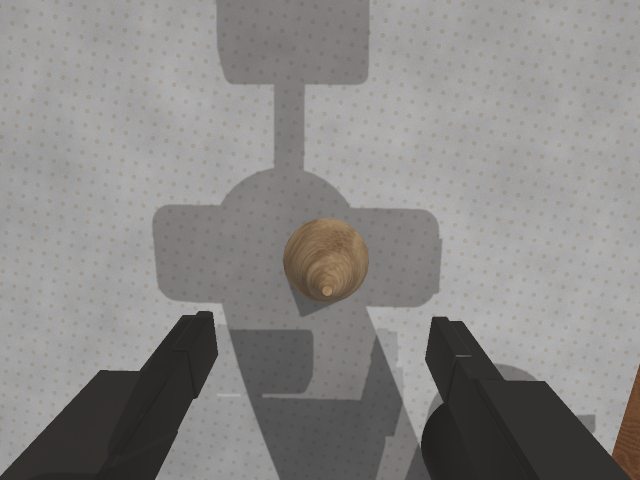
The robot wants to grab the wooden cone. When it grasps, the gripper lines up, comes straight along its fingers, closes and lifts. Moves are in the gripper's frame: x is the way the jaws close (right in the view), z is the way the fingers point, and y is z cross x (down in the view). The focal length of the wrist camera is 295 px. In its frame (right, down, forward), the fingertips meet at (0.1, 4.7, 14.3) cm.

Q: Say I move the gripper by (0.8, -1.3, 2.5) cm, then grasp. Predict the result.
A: It's held firmly, and lifts cleanly.

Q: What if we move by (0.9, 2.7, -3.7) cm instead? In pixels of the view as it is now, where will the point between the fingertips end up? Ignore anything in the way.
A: (342, 454)

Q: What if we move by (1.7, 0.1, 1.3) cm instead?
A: (353, 323)

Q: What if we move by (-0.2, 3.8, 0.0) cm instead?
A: (316, 395)

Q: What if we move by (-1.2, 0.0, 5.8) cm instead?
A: (304, 279)
